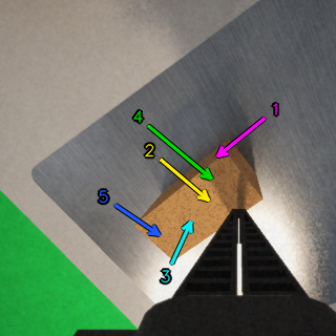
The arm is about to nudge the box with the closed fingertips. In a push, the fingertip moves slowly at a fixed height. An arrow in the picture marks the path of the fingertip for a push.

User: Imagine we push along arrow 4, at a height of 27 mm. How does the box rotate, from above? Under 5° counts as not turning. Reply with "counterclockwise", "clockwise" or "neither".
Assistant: clockwise
